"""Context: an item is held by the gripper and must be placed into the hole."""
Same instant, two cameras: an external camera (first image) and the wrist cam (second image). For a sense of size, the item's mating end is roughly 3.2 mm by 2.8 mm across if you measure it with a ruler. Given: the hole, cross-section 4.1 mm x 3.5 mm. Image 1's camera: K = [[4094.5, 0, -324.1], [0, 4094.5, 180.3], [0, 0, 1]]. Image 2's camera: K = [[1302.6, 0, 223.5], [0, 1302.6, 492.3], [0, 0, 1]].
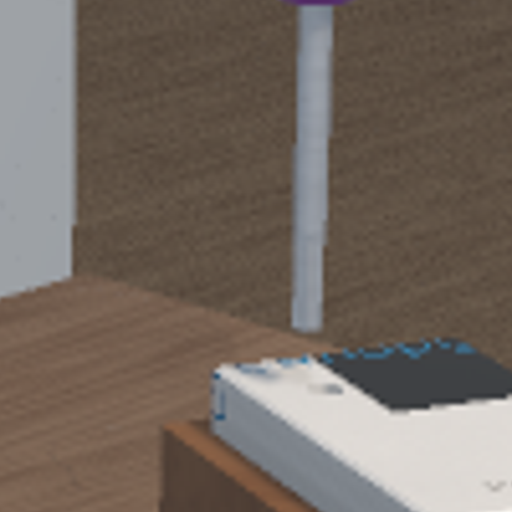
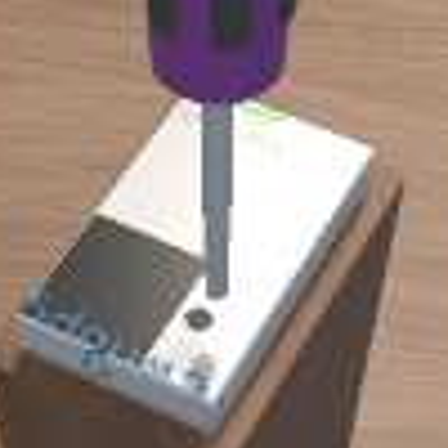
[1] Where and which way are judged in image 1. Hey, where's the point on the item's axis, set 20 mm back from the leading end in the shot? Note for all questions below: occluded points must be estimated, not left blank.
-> (312, 135)

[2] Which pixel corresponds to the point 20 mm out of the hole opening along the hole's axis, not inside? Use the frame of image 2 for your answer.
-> (200, 212)

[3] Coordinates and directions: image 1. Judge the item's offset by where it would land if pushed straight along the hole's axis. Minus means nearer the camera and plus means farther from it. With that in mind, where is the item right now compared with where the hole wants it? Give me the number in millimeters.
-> -1.2 mm

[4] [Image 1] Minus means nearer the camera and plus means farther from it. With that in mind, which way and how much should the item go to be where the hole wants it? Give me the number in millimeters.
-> +1.2 mm

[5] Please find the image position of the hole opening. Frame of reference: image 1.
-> (325, 388)

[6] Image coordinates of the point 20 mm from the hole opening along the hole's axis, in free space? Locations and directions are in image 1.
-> (330, 199)

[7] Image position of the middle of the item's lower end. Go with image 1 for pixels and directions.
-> (306, 327)

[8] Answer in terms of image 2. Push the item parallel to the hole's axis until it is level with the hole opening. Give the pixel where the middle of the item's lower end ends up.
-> (215, 326)

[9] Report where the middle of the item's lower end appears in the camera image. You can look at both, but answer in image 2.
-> (216, 291)

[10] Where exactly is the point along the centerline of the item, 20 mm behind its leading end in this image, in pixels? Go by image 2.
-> (217, 177)

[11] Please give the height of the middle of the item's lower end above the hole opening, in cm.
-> 0.69

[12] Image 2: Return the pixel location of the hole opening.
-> (198, 319)

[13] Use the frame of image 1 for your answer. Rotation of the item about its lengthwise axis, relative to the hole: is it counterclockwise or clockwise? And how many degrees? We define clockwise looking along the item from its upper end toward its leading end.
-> Can't tell exactly from this view: somewhere between 33 deg clockwise and 10 deg counterclockwise. A closer look or another angle would help.

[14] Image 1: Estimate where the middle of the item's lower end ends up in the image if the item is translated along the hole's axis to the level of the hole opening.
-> (305, 392)

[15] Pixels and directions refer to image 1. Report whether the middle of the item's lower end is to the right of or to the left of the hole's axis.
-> Left

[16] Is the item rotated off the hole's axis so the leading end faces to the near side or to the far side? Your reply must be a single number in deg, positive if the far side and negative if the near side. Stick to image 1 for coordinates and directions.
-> -1

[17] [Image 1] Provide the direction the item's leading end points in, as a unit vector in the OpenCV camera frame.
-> [0.01, 0.97, 0.26]
